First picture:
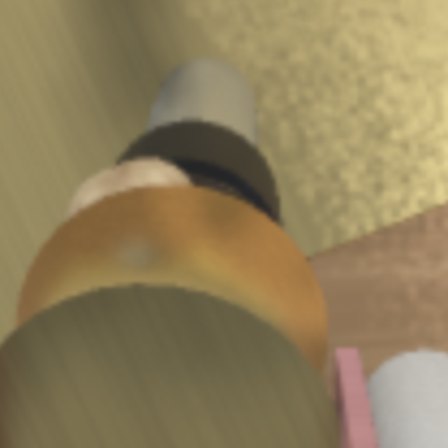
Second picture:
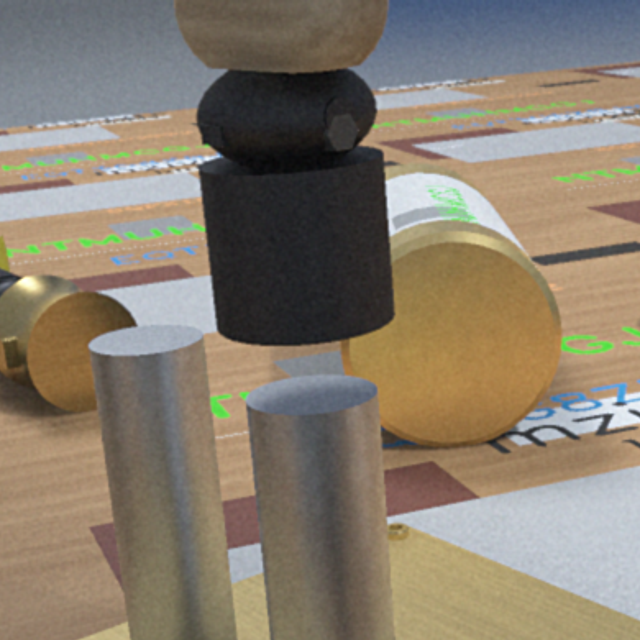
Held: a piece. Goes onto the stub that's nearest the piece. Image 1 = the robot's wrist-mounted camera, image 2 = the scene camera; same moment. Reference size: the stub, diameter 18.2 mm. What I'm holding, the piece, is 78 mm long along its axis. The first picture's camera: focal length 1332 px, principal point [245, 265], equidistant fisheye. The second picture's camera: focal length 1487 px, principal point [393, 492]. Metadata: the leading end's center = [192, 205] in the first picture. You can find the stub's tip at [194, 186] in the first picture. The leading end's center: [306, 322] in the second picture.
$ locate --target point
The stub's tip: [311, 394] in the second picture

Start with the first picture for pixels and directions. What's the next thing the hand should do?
It's lined up and straight, so push it straight on.
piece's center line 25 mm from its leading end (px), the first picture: [182, 264]
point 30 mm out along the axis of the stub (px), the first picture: [184, 251]
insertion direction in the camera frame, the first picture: [0.00, -0.32, 0.95]
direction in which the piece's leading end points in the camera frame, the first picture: [0.01, -0.32, 0.95]
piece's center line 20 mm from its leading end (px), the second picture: [292, 172]
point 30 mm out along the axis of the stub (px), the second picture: [292, 173]
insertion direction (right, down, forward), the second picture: [0.06, 0.93, 0.36]
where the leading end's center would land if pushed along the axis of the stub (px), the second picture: [312, 393]
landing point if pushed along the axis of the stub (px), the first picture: [195, 186]
